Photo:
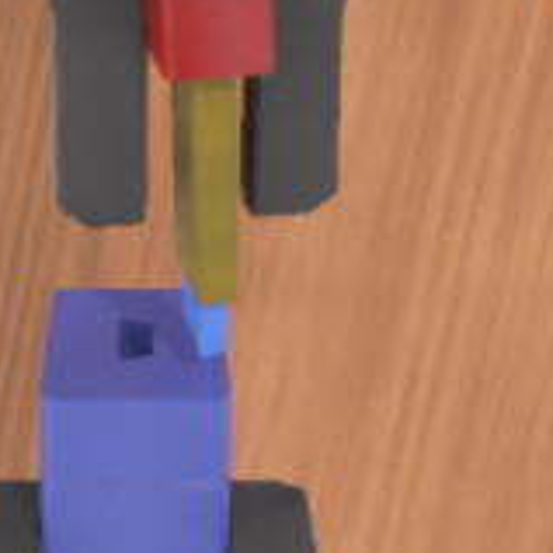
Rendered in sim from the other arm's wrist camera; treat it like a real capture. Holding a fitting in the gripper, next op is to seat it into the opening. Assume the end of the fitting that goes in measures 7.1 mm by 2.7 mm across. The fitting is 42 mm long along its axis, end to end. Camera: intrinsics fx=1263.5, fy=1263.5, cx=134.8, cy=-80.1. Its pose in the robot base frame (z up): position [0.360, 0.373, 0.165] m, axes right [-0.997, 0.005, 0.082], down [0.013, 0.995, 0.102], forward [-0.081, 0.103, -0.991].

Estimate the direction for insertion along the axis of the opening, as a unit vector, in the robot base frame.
[0.00, 1.00, -0.06]

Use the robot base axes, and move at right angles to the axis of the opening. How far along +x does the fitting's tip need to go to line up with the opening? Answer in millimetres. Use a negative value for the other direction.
6.3

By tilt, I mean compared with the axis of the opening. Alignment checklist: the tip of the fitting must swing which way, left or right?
left

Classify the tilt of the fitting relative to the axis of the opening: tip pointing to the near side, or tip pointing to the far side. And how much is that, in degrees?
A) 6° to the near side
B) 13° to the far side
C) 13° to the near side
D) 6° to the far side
D

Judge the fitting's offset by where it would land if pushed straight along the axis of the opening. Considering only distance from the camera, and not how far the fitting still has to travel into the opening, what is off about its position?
It is too close to the camera

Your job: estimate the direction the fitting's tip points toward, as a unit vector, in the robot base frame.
[-0.04, 0.99, -0.16]

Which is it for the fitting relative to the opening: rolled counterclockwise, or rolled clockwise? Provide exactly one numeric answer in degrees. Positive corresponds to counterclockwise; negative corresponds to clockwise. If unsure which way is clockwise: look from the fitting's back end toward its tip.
9

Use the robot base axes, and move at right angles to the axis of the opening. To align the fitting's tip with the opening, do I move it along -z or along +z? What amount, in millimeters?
4.3 mm -z

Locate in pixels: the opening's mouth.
(135, 338)

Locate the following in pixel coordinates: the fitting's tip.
(207, 335)

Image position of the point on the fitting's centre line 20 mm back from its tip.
(202, 136)

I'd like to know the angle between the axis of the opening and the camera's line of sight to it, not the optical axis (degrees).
62

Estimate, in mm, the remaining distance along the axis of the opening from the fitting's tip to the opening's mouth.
2.3 mm

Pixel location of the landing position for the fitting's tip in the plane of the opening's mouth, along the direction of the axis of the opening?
(206, 358)

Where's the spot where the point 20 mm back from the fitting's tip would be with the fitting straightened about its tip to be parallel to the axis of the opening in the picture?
(209, 127)
